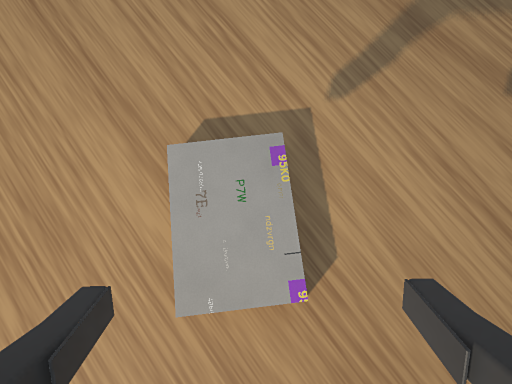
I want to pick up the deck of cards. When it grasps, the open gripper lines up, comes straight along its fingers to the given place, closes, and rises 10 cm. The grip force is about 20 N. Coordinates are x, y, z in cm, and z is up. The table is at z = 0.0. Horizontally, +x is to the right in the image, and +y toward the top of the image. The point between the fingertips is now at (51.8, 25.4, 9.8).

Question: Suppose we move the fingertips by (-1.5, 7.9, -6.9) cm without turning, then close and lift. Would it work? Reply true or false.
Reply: false

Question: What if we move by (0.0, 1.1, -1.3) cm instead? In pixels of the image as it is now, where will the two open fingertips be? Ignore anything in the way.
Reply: (130, 270) and (385, 264)

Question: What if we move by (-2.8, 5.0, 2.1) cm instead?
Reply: (12, 129) and (318, 122)

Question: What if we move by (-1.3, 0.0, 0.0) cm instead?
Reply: (72, 300) and (362, 293)

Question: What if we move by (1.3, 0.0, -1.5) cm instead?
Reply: (163, 300) and (421, 294)
